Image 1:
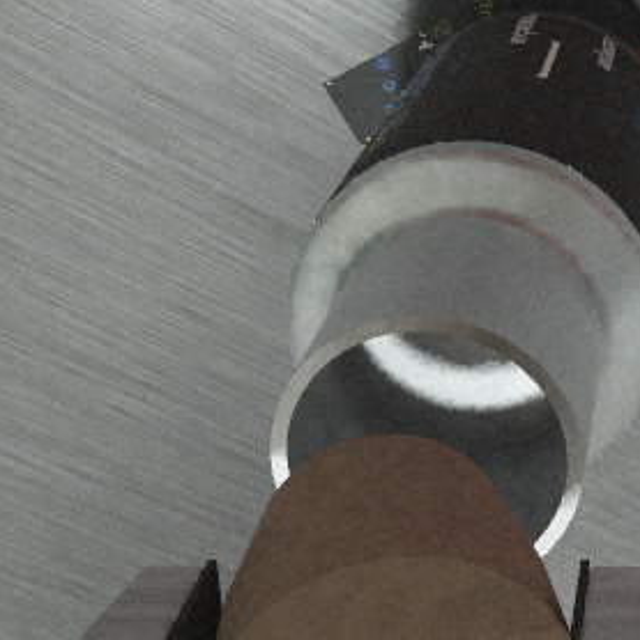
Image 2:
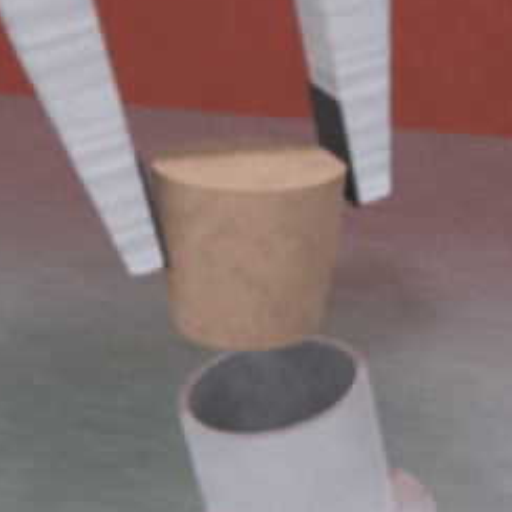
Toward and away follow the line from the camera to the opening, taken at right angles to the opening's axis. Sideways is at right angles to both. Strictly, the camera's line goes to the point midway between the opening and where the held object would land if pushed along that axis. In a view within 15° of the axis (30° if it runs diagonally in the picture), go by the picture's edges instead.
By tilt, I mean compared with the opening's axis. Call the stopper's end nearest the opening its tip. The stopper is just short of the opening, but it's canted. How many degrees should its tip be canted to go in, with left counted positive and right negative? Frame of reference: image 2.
-14°

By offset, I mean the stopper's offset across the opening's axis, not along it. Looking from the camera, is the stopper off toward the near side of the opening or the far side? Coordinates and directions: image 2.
Near side

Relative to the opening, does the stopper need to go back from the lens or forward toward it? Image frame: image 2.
Back from the lens, 2 mm.

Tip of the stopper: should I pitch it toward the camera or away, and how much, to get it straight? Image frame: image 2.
Away, 4°

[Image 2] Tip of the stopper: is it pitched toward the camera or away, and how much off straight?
Toward, 4°

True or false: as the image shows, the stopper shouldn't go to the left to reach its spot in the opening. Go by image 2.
True

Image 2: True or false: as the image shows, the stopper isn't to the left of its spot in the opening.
False
